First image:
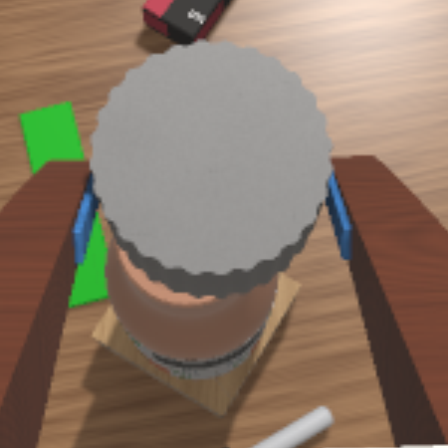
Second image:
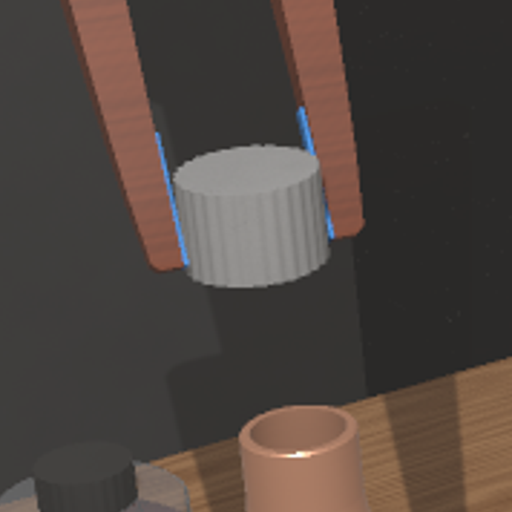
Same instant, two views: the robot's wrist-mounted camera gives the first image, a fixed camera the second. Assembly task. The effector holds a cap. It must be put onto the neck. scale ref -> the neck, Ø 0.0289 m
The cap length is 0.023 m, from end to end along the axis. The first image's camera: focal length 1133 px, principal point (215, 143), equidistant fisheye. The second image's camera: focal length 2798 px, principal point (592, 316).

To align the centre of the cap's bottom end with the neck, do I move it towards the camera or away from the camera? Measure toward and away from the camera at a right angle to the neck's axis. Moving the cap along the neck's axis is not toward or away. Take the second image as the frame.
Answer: towards
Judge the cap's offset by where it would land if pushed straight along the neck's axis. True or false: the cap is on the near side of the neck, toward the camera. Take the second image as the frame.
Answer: False
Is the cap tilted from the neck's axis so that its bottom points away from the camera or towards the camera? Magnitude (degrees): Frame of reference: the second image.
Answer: 0°
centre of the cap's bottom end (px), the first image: (211, 192)
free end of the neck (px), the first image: (187, 234)
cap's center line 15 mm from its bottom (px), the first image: (211, 168)
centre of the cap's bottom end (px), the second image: (256, 260)
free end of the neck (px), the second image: (298, 429)
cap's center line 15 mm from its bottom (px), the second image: (250, 200)
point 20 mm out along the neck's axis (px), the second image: (290, 353)
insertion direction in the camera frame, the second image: [0.06, 0.92, 0.39]
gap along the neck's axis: 44 mm
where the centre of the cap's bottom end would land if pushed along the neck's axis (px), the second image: (276, 429)
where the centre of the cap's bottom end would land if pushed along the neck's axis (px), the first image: (212, 245)
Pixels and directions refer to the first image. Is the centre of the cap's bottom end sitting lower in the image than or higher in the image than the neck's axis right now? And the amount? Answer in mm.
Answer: 2 mm lower
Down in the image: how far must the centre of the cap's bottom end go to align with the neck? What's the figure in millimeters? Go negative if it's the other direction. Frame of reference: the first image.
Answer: -2
